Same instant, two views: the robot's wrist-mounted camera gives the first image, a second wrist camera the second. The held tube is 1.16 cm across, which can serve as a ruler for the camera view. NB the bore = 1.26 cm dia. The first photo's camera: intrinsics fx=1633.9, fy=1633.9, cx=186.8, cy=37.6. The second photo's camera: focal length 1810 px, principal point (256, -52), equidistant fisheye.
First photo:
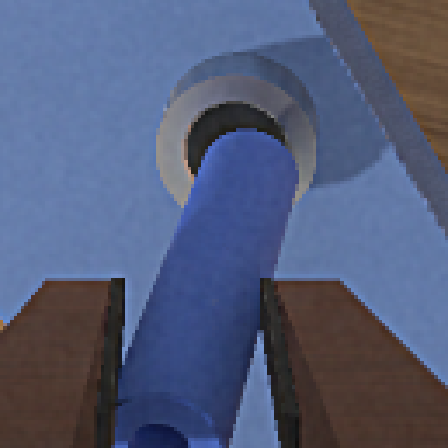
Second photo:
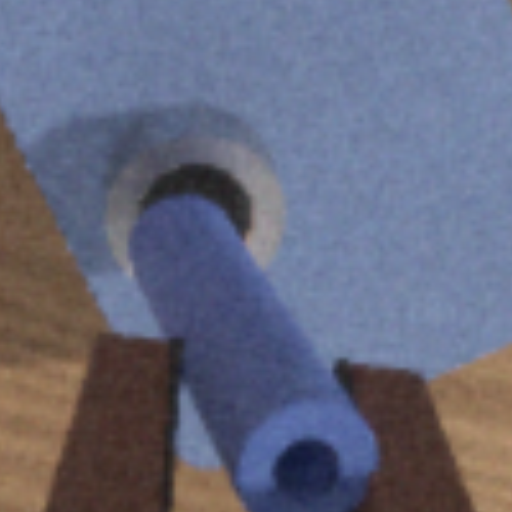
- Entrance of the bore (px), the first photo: (235, 152)
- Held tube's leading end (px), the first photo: (249, 174)
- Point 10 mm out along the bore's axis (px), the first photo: (231, 180)
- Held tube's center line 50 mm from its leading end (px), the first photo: (170, 415)
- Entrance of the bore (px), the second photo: (195, 219)
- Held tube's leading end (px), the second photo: (181, 247)
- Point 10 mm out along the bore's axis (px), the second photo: (203, 256)
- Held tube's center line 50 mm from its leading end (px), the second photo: (291, 442)
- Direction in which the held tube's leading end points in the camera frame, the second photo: [-0.21, -0.16, 0.96]
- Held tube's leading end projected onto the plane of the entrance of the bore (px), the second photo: (176, 218)
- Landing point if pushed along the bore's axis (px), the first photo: (252, 152)

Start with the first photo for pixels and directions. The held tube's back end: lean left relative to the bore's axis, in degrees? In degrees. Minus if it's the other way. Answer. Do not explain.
4.5

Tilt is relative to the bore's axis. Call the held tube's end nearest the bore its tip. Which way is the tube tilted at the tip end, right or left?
Right

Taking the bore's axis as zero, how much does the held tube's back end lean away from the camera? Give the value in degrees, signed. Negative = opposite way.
6.7

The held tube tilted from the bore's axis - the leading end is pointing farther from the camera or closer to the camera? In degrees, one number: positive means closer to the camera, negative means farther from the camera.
6.7
